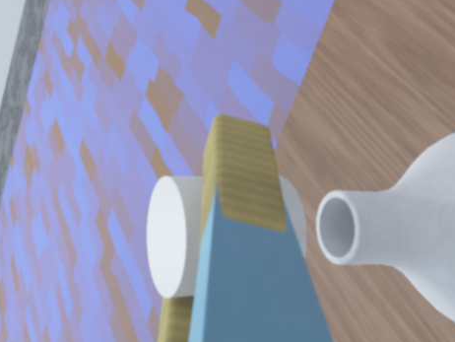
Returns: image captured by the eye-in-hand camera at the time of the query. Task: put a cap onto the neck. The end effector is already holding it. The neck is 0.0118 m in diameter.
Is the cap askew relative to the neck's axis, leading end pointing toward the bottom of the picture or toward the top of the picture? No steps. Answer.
up
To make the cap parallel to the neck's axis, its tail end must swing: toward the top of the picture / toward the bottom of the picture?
up
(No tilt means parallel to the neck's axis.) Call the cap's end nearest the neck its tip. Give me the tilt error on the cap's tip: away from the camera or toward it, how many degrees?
Toward the camera, 5°
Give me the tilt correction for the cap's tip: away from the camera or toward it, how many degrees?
Away from the camera, 5°
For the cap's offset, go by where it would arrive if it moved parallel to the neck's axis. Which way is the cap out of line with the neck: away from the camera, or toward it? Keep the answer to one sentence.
It is out of line toward the camera.
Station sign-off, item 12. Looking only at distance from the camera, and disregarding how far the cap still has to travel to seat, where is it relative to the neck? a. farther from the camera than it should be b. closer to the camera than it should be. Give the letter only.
b
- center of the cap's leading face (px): (280, 230)
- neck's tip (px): (336, 227)
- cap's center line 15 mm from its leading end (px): (189, 234)
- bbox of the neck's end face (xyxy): [315, 190, 359, 264]
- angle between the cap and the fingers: 69°
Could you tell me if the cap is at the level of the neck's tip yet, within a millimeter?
no
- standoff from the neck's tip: 13.6 mm
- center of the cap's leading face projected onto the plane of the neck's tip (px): (351, 231)
